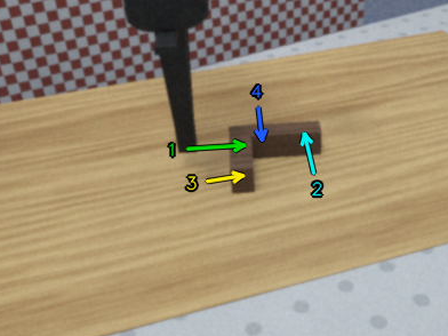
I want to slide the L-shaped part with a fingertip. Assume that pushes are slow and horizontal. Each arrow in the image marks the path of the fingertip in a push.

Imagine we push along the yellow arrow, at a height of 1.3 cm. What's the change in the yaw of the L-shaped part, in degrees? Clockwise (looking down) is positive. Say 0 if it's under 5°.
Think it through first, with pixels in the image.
The push goes from (207, 181) to (242, 175).
In the image, it goes mostly right.
The center of mass is at (262, 149).
The push's line passes below the center of mass.
Pushing right, below the center of mass, turns it counterclockwise.
Answer: -16
